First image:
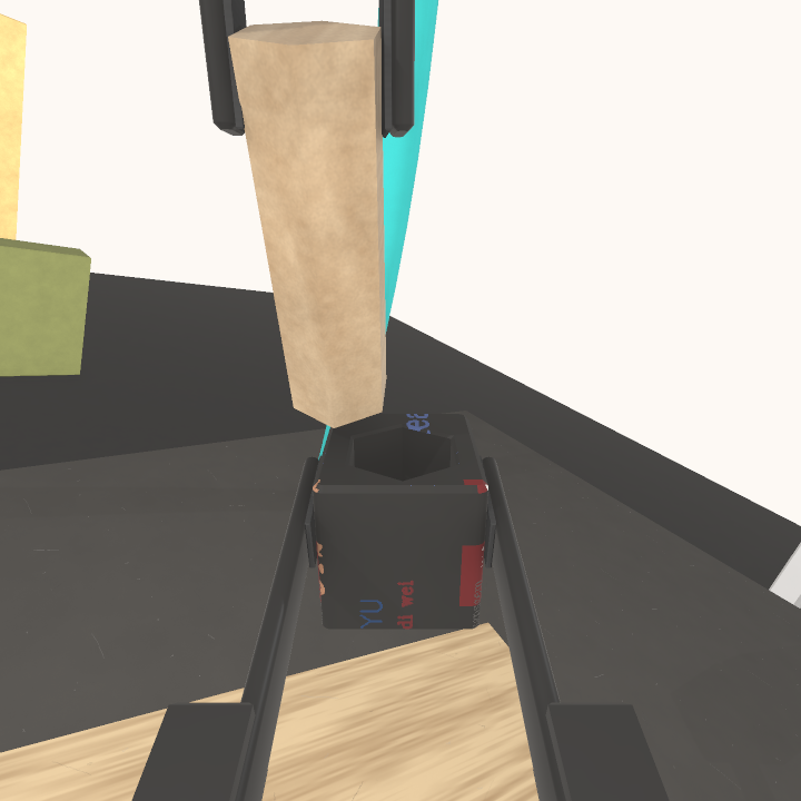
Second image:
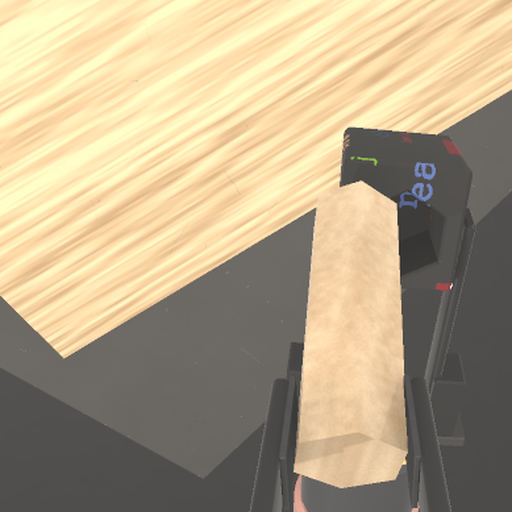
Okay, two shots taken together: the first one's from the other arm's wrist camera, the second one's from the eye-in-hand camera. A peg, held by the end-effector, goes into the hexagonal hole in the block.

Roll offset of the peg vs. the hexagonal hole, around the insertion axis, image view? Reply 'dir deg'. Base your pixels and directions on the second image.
cw 3.4
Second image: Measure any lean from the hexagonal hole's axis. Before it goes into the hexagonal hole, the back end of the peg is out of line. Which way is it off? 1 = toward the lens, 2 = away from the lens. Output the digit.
2
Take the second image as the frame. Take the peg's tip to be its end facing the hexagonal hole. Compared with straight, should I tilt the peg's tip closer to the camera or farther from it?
Farther from the camera.
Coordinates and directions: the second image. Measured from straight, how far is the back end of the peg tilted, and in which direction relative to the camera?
20.2°, away from the camera
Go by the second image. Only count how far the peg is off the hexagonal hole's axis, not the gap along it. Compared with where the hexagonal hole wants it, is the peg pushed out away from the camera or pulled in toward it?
Pulled in
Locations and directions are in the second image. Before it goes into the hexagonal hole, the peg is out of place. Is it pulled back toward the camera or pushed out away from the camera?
Pulled back
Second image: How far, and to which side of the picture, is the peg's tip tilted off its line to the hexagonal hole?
4.0° to the right
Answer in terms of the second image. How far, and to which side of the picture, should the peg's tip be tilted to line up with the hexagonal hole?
4.0° to the left
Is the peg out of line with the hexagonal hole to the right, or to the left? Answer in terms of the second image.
left
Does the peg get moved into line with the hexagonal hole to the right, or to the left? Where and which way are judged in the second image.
right
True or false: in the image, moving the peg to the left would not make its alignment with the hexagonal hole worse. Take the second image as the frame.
False
